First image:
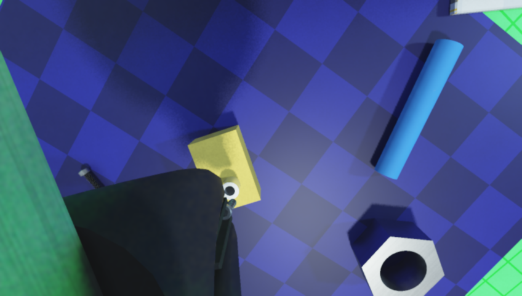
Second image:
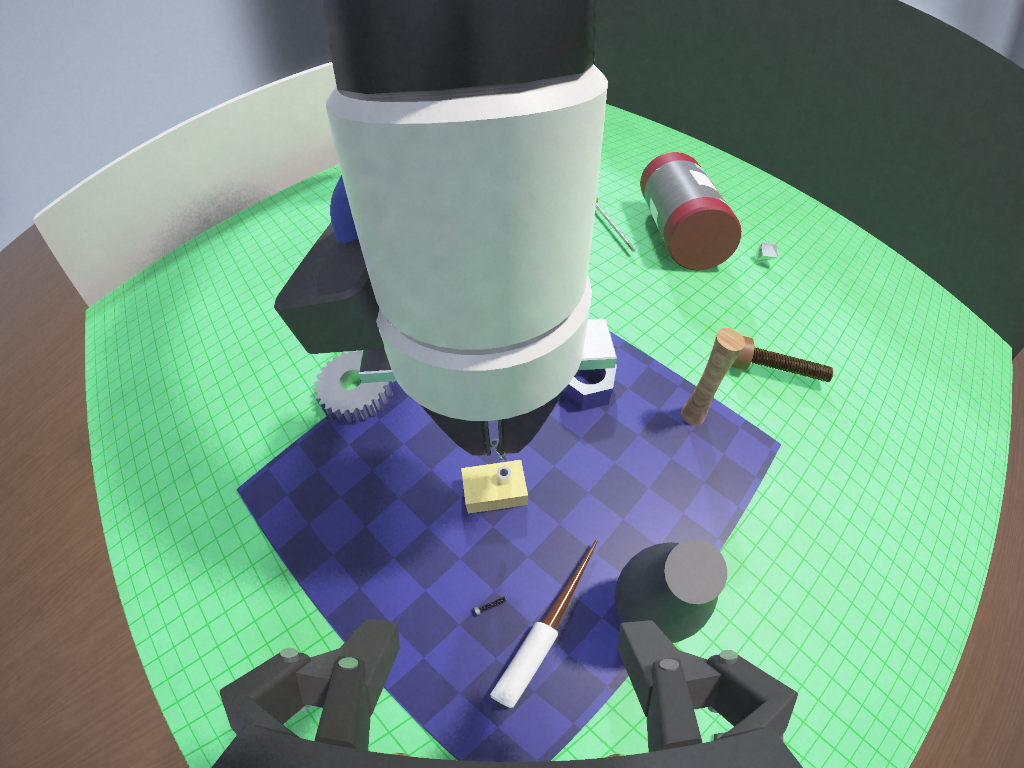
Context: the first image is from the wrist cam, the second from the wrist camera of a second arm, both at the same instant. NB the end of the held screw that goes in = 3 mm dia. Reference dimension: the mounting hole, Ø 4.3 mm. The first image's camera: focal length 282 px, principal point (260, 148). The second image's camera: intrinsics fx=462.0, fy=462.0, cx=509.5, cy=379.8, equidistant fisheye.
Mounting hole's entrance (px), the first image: (229, 190)
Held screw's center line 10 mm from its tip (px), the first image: (227, 208)
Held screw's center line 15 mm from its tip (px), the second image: (495, 444)
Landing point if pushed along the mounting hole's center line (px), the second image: (504, 468)
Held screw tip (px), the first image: (232, 202)
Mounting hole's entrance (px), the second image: (503, 472)

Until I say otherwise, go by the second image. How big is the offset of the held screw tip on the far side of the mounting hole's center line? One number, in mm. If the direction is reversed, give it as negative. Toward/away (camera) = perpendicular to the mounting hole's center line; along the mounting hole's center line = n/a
+2
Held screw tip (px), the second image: (503, 458)
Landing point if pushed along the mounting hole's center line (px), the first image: (235, 190)
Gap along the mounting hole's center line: 11 mm

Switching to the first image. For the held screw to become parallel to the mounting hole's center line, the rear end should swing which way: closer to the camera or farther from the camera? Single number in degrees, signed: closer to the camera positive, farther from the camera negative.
-12.3
